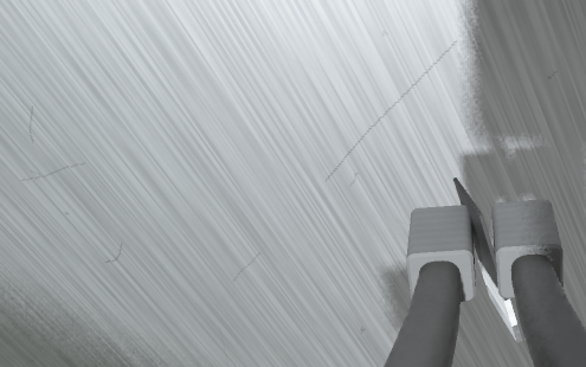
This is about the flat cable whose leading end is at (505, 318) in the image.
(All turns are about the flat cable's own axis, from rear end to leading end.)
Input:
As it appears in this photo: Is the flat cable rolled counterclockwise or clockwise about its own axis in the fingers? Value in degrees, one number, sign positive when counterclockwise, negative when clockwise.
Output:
16

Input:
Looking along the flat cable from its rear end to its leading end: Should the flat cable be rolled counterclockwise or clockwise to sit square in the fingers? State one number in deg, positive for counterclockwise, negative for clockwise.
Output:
-16
